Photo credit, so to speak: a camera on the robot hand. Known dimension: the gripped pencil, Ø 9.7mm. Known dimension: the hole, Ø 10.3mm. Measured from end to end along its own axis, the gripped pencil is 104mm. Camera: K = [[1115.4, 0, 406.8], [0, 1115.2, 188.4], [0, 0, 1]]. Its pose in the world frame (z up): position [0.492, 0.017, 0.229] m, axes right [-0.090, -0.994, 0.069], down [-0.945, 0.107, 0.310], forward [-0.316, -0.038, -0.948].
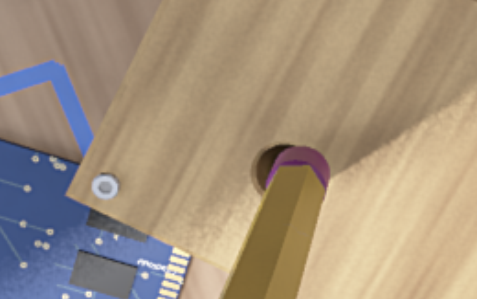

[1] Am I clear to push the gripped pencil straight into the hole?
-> No. Tilt the gripped pencil's rear end 5 deg right, pivoting on its leading end. Move the gripped pencil 2.9 mm left and 2.2 mm farther from the camera. Then slide it straight in.

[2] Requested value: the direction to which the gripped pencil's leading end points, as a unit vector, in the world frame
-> [-0.01, -0.08, -1.00]

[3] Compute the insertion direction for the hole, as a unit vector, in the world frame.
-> [0.00, 0.00, -1.00]

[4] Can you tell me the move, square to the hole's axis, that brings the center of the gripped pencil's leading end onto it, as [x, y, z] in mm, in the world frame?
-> [-1.5, 3.3, 0.0]

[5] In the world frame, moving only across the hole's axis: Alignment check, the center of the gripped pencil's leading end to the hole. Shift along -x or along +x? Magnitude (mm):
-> 1.5 mm -x

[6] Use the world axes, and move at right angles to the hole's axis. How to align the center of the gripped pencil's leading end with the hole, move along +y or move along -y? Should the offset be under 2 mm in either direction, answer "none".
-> +y

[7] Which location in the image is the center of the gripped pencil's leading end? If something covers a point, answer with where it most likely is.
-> [302, 171]

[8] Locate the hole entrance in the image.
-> [285, 173]

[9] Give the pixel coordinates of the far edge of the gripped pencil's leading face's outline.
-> [300, 193]

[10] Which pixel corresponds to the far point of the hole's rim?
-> [282, 201]

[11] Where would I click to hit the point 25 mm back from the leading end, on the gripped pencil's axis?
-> [284, 221]

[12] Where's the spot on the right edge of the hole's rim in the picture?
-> [314, 176]

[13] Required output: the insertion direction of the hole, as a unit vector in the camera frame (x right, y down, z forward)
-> [-0.07, -0.31, 0.95]

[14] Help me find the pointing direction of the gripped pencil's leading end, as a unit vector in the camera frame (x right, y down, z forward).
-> [0.01, -0.31, 0.95]

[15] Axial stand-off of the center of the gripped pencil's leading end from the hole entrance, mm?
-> 5.0 mm

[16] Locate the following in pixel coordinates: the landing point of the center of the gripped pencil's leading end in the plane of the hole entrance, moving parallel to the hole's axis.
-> [302, 163]
